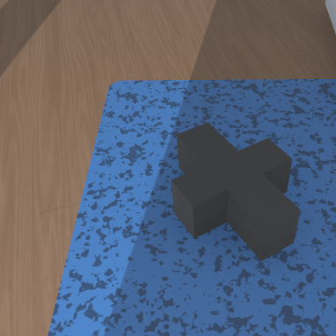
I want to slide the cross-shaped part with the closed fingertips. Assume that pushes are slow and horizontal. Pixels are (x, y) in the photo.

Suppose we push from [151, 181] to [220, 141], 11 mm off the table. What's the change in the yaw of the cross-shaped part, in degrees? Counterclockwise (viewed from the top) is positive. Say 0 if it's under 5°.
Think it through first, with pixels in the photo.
In the photo, it goes mostly right.
The center of mass is at [232, 186].
The push's line passes above the center of mass.
Pushing right, above the center of mass, turns it clockwise.
Answer: -35
